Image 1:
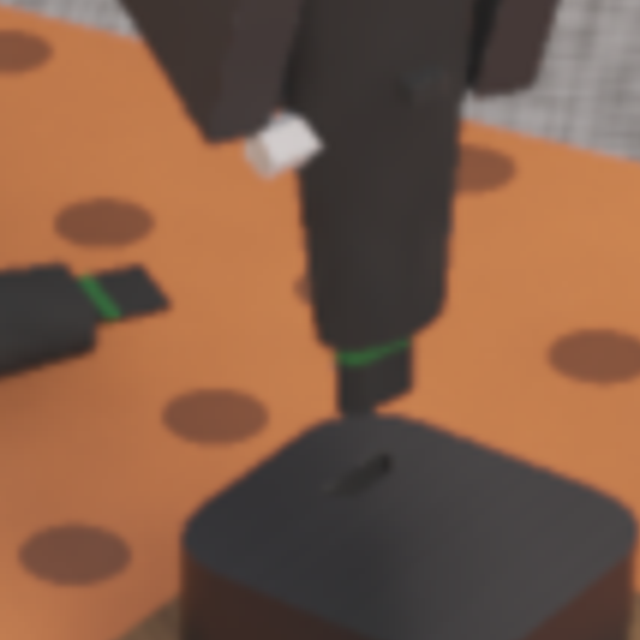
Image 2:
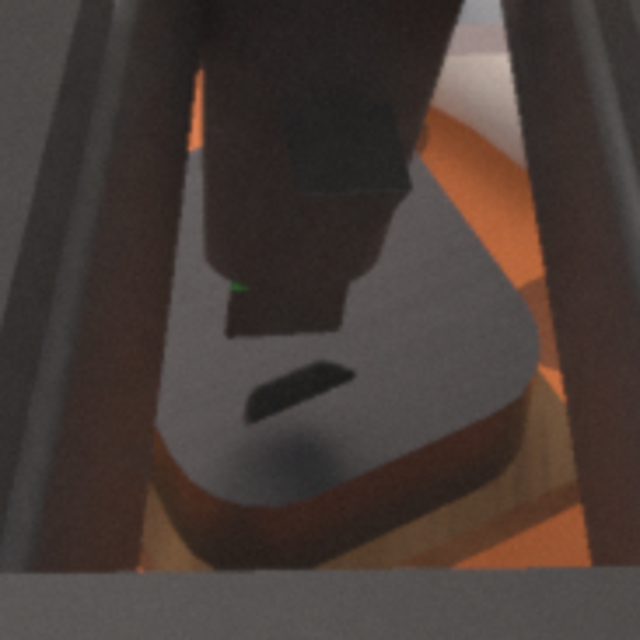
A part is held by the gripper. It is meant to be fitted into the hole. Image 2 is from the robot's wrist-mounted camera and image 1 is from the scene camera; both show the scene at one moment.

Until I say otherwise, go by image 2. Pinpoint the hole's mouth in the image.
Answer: (295, 387)
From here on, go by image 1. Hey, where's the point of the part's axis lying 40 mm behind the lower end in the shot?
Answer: (377, 30)
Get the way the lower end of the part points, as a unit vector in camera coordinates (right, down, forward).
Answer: [0.11, 0.74, 0.66]
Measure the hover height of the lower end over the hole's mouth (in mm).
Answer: 8.1 mm
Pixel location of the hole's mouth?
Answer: (363, 475)
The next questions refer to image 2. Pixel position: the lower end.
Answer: (280, 325)
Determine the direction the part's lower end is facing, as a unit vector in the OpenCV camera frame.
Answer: [-0.11, 0.77, 0.63]
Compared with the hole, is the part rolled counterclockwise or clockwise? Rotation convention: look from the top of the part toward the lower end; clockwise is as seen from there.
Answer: Clockwise
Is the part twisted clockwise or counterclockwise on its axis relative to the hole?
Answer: Clockwise
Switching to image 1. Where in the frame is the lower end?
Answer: (381, 400)
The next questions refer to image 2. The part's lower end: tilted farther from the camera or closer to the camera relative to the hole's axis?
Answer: Closer
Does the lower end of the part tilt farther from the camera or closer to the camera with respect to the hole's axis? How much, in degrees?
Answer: Closer, 3°
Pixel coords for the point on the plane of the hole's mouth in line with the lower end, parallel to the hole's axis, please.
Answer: (278, 384)
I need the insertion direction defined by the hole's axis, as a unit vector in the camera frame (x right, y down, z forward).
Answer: [-0.03, 0.74, 0.67]
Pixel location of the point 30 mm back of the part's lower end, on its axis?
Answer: (324, 50)
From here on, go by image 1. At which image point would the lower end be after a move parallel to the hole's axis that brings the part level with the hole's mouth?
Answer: (377, 474)
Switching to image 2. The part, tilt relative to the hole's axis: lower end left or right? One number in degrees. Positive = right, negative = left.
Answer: -4
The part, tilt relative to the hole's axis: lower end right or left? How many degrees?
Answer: Left, 4°
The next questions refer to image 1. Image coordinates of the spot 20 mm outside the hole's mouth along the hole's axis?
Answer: (371, 291)
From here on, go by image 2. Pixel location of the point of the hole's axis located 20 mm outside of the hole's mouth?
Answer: (301, 234)
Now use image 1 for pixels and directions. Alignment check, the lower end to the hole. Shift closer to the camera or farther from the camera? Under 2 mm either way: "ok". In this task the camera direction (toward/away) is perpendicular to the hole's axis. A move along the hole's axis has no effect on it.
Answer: ok
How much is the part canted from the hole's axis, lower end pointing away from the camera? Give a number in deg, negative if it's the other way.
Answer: 5
